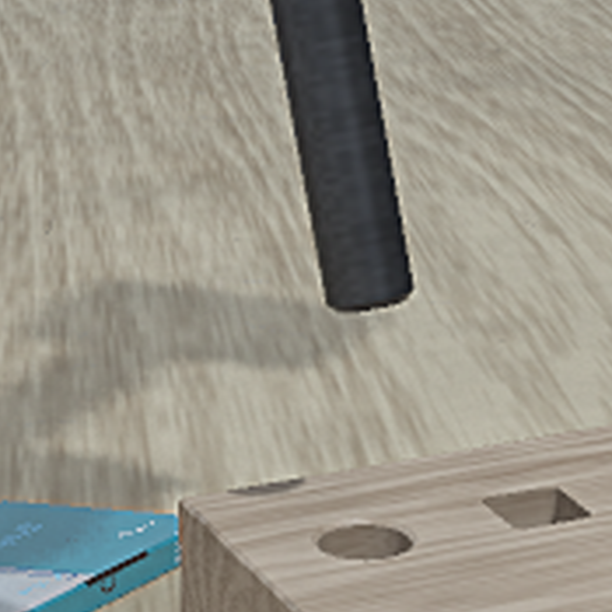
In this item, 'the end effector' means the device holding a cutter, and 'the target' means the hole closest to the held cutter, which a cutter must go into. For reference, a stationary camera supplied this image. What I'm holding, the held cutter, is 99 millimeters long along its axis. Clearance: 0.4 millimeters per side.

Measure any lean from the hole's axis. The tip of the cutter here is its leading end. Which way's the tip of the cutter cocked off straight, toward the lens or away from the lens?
Toward
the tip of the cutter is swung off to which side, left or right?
right
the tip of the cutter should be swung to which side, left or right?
left
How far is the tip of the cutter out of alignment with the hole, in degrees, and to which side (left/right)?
11 degrees, right
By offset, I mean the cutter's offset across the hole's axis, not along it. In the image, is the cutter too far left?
No
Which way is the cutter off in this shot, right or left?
It's off to the right.
